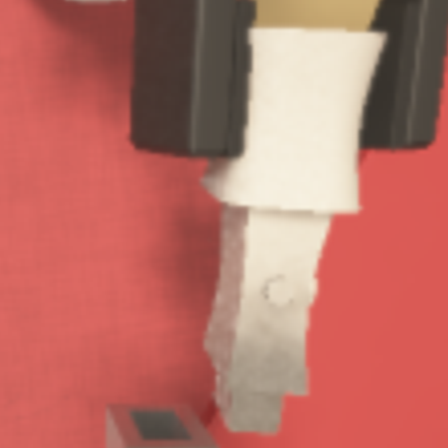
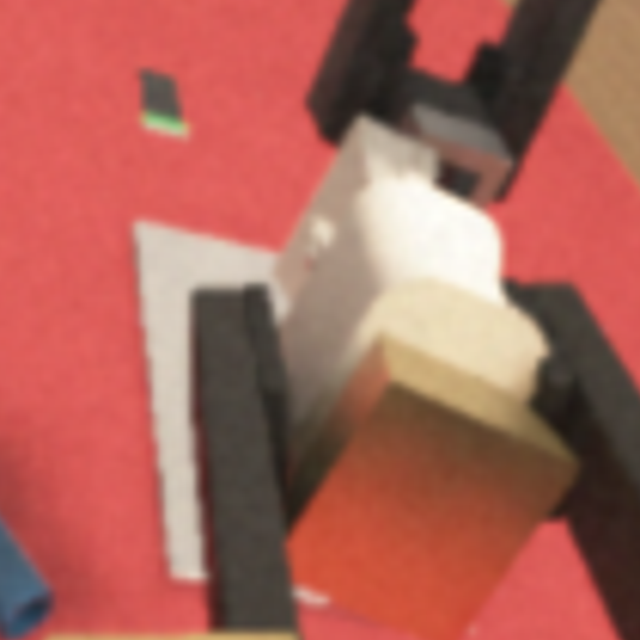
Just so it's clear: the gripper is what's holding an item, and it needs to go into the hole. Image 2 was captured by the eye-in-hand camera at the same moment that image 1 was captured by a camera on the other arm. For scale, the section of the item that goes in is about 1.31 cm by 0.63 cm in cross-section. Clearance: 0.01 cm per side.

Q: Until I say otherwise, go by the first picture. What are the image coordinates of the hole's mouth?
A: (159, 424)
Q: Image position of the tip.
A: (244, 416)
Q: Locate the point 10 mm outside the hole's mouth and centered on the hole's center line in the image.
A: (162, 352)
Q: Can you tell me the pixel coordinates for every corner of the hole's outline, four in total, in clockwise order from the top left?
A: (127, 409), (173, 409), (194, 440), (142, 440)
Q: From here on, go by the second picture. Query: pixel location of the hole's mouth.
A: (434, 212)
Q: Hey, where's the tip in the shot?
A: (346, 188)
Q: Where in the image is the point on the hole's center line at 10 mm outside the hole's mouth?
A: (450, 255)
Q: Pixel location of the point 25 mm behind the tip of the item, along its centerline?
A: (369, 292)
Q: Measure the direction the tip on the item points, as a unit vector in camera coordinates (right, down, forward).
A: [0.04, -0.33, 0.94]
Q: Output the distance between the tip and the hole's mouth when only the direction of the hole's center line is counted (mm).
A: 1.0
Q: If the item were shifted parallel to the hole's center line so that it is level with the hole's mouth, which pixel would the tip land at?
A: (344, 184)
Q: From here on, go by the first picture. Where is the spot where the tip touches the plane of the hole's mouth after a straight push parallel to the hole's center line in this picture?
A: (244, 423)
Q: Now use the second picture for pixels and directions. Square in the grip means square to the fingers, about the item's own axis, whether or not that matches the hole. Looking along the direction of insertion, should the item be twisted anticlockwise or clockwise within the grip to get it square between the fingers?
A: anticlockwise
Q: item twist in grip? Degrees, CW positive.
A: +26.6°
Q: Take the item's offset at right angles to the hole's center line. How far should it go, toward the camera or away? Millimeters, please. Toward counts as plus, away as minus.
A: -7.2 mm
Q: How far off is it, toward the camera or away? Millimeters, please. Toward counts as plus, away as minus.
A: +7.2 mm
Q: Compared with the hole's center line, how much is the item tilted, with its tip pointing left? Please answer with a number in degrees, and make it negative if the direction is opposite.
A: -1.0
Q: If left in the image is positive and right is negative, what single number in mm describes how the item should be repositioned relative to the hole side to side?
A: -8.9 mm
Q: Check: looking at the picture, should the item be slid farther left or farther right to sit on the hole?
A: Farther right
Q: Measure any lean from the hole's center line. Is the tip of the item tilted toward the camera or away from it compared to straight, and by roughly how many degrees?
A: Away from the camera, 3.4°
